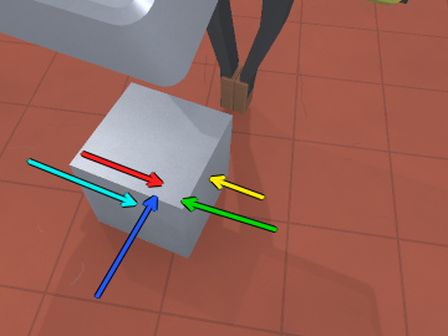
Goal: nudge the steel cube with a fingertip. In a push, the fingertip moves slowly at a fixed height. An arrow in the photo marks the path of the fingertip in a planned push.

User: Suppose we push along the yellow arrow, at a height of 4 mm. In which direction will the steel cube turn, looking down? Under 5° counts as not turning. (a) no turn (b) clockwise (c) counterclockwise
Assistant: c
